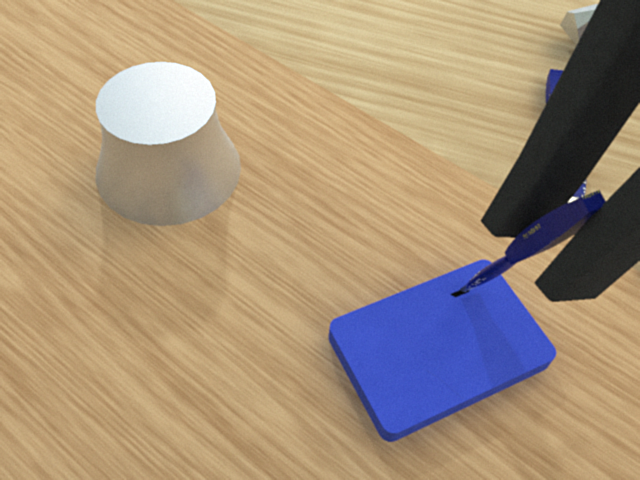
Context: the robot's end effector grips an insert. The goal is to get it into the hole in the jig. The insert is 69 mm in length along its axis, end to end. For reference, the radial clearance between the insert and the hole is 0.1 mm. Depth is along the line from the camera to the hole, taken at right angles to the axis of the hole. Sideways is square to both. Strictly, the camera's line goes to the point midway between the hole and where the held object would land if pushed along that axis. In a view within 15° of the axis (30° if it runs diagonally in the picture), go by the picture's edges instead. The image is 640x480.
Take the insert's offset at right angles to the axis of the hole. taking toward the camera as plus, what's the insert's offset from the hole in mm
-2 mm

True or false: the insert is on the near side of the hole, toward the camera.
False

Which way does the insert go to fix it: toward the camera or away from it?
Toward the camera, 2 mm.

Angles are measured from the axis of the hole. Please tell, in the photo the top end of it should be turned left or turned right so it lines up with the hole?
left

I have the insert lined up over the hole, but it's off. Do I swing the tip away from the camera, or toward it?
Toward the camera.

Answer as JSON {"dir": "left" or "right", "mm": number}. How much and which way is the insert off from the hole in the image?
{"dir": "right", "mm": 2}
